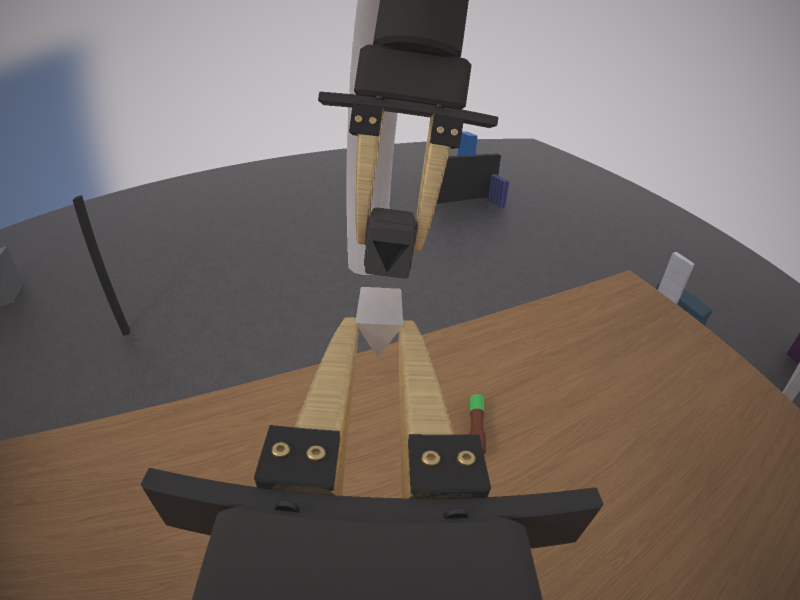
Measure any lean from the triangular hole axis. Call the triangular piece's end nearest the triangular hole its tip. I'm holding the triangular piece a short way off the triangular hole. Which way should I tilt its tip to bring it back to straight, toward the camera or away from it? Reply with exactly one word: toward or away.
away
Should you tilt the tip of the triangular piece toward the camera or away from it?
away
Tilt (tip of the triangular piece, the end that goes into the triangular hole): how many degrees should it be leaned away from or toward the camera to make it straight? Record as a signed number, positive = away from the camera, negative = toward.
2°
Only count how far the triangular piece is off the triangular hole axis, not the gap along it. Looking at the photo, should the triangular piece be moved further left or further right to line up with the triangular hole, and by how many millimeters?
Further right, 3.3 mm
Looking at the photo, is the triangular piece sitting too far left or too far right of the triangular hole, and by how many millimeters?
Too far left, 3.3 mm
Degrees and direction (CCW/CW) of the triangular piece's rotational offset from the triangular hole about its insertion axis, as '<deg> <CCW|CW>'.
4 CCW
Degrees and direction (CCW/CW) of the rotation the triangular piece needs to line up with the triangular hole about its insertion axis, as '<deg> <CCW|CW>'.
4 CW
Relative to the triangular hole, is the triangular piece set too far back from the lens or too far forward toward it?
Too far back from the lens, 4.6 mm.
